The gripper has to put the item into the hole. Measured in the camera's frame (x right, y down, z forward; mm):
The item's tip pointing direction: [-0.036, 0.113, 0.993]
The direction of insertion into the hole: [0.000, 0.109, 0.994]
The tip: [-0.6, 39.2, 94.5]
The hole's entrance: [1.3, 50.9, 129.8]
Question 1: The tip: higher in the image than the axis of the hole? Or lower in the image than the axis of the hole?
Higher

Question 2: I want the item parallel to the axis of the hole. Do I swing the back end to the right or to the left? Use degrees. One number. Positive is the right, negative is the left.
-2.1

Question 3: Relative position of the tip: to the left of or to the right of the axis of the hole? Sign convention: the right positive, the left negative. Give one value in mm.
-2
